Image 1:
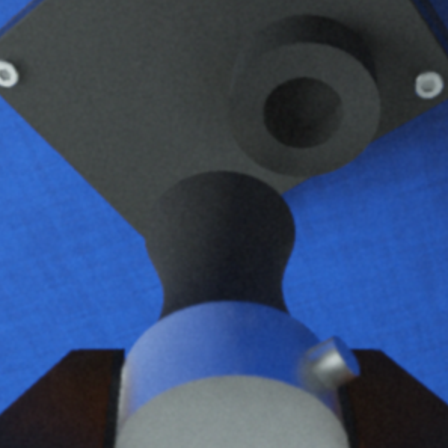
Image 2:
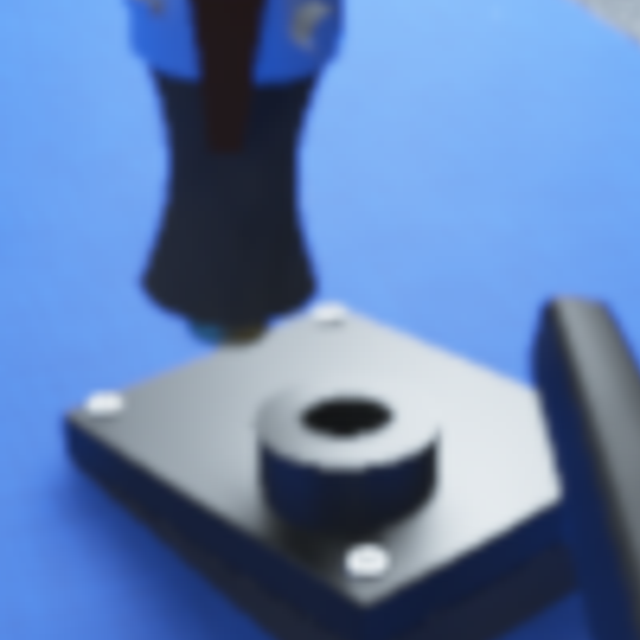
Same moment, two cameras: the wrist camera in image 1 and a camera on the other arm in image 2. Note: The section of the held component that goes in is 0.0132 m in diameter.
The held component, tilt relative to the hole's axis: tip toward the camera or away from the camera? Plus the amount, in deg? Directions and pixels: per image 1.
Away, 5 deg

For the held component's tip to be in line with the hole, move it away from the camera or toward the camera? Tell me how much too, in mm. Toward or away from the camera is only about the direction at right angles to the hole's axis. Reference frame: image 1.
Toward, 17.2 mm

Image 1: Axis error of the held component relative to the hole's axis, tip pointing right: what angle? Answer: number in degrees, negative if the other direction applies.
-6

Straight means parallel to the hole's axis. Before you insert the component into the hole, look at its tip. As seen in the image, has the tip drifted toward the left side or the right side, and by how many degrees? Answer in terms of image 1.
The left side, 6 degrees
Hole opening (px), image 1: (302, 113)
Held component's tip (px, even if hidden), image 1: (218, 214)
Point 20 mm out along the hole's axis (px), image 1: (302, 177)
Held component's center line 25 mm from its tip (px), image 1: (222, 295)
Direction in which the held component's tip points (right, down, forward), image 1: [0.00, -0.58, 0.81]
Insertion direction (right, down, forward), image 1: [0.11, -0.65, 0.75]
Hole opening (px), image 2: (347, 416)
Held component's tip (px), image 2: (228, 327)
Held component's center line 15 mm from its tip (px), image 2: (230, 239)
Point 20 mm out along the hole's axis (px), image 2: (343, 289)
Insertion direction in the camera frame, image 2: [0.09, 0.92, 0.38]
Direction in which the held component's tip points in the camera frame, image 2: [0.01, 0.88, 0.48]
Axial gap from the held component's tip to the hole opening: 8.5 mm
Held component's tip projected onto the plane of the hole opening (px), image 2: (231, 378)
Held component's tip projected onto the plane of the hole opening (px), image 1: (222, 187)

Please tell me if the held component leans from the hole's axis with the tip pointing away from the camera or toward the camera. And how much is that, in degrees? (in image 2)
Away, 6 deg

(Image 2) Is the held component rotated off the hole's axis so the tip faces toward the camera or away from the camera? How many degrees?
Away, 6 deg
